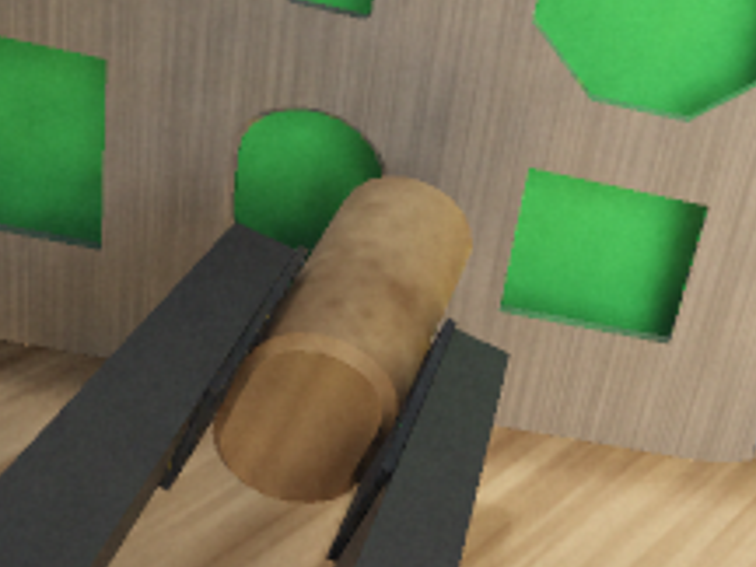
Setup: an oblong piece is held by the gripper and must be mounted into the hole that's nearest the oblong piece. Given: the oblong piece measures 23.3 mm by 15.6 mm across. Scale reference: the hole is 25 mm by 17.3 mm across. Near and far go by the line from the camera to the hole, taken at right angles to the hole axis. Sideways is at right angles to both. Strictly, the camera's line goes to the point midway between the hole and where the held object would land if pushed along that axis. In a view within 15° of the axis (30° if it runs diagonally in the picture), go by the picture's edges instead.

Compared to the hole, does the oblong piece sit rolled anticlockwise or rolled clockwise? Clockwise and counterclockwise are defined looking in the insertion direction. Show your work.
Across its leading end, its midline runs from [343, 225] to [446, 276]
Matched to the hole, that would run from [339, 237] to [450, 264]
So it's rolled about 16° clockwise
So: clockwise
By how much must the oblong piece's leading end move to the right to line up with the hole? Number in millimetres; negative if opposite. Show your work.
Leading end at [395, 251], hole at [305, 199]
Gap along the axis ≈ 10.8 mm
Pushed straight in, it lands at [412, 203]
Its miss has a component of 100.4 px to the right
Scale that way ≈ 8.39 px/mm
Offset = 100.4 / 8.39 = 12.0 mm
So: -12.0
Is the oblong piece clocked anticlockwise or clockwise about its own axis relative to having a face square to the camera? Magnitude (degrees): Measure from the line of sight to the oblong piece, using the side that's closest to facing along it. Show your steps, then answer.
Across its leading end, its midline runs from [343, 225] to [446, 276]
Square to the camera, that would run from [343, 226] to [446, 275]
So it's rolled about 1° clockwise
So: clockwise, 1°
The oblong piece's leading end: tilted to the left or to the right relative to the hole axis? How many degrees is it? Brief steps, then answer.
Leading end at [395, 251]
30 mm back along its center line: [312, 407]
If it were straight, that would be at [338, 413]
The difference has a component of 26.3 px to the left
At about 10.2 px/mm, that's 26.3 / 10.2 = 2.6 mm
Its tail end leans asin(2.6 / 30) = 5° that way, so its leading end points to the right
So: right, 5°
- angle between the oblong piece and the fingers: 0°
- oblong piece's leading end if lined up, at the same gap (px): [282, 247]
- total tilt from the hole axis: 5°
